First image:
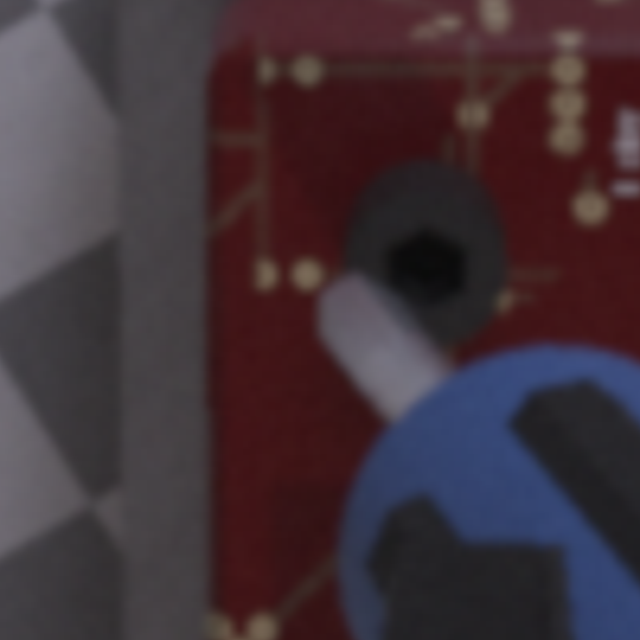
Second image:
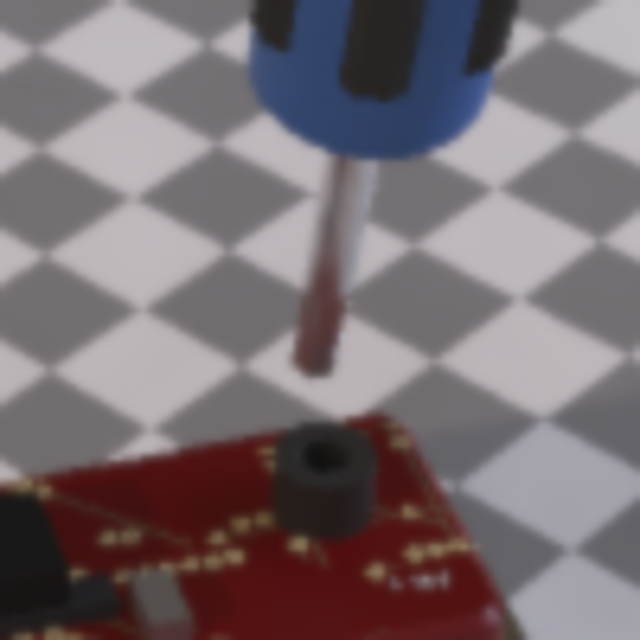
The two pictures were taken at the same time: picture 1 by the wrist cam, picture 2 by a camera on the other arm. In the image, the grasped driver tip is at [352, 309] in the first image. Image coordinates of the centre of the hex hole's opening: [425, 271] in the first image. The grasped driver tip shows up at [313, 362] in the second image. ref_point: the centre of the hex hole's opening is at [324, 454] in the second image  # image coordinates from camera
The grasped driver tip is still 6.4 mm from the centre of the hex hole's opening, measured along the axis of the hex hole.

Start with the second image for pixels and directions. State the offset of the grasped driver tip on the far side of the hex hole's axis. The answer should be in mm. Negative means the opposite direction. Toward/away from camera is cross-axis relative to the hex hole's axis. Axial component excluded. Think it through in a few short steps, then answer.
The second image: tip at [313, 362], hex hole at [324, 454]
The first image: tip at [352, 309], hex hole at [425, 271]
Let g be the gap along the axis, d the offset away from the second image's camera, and s the offset to the right in the second image
s ≈ -1.2 mm
In the second image it looks 7.0 mm out along the axis: 0.76 g + 0.65 d = 7.0
In the first image it looks -3.5 mm across the axis (right is positive): -0.93 d + 0.38 s = -3.5
Solving: g = 6.4 mm, d = 3.3 mm
Final answer: 3.3
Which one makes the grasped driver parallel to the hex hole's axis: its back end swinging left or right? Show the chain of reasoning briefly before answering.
Tip at [313, 362]
30 mm back along its center line: [362, 100]
If it were straight, that would be at [329, 37]
The difference has a component of 36.6 px right
At about 14.21 px/mm, that's 36.6 / 14.21 = 2.6 mm
Its back end leans asin(2.6 / 30) = 5° that way, so its tip points left
Final answer: left
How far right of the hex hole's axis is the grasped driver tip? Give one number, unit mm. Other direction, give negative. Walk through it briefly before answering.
Tip at [313, 362], hex hole at [324, 454]
Gap along the axis ≈ 6.4 mm
Pushed straight in, it lands at [310, 426]
Its miss has a component of 15.3 px left
Scale that way ≈ 13.0 px/mm
Offset = 15.3 / 13.0 = 1.2 mm
Final answer: -1.2
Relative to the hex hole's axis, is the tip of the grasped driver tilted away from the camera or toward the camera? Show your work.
Tip at [313, 362]
30 mm back along its center line: [362, 100]
If it were straight, that would be at [329, 37]
The difference has a component of 52.5 px toward the camera
At about 7.95 px/mm, that's 52.5 / 7.95 = 6.6 mm
Its back end leans asin(6.6 / 30) = 13° that way, so its tip points away from the camera
Final answer: away
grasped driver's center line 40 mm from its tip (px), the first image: [586, 602]
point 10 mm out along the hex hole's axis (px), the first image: [427, 334]
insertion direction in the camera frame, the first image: [0.00, -0.20, 0.98]
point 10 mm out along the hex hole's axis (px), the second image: [329, 353]
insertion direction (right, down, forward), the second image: [0.05, 0.77, 0.63]
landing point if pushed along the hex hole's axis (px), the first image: [353, 270]
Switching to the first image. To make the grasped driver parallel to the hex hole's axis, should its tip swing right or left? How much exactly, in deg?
right, 14 deg
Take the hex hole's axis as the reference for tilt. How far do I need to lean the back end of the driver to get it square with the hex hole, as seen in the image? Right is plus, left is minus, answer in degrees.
-14°
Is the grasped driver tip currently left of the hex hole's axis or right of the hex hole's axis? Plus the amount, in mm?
left, 3.5 mm
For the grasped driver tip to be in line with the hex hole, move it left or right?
right
